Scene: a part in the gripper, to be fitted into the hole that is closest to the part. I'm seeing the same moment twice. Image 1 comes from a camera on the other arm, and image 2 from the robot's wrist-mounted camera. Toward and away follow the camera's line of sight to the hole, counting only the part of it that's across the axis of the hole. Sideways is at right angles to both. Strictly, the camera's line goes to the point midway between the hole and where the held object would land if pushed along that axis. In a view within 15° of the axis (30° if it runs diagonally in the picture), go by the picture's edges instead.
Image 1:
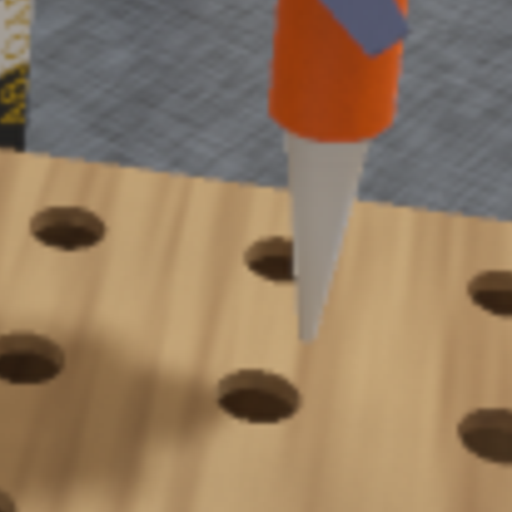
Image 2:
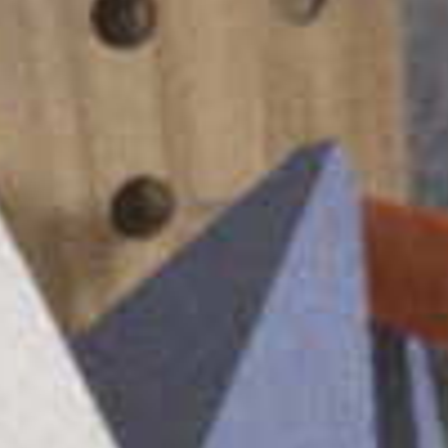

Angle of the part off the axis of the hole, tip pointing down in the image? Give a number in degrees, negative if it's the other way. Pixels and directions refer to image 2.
4
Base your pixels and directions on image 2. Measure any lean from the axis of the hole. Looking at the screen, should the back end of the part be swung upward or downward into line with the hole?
downward
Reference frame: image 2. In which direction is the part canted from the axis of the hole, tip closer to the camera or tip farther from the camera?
Farther
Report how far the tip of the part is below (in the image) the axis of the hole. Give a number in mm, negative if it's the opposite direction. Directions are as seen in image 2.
-4.0
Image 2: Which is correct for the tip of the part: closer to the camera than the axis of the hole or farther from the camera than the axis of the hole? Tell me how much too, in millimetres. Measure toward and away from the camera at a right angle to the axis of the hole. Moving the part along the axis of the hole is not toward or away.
3.1 mm farther
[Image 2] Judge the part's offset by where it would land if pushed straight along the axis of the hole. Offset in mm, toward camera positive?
-3.1 mm
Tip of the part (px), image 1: [306, 338]
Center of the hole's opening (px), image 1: [257, 396]
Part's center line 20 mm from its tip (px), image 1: [321, 193]
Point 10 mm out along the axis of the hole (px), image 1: [266, 332]
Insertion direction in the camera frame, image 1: [0.00, 0.82, 0.58]
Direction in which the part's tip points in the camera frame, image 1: [0.01, 0.88, 0.48]
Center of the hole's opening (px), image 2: [141, 208]
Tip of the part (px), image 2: [197, 206]
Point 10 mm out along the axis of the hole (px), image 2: [170, 223]
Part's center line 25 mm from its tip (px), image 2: [273, 228]
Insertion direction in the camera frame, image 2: [-0.58, -0.18, 0.80]
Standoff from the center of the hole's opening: 9.1 mm
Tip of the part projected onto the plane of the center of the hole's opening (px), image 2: [170, 192]
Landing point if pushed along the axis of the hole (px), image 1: [298, 395]
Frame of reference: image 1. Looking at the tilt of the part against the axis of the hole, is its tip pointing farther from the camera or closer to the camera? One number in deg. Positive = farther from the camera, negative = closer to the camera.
-6
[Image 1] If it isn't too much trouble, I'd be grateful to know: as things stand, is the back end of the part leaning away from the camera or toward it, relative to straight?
Away
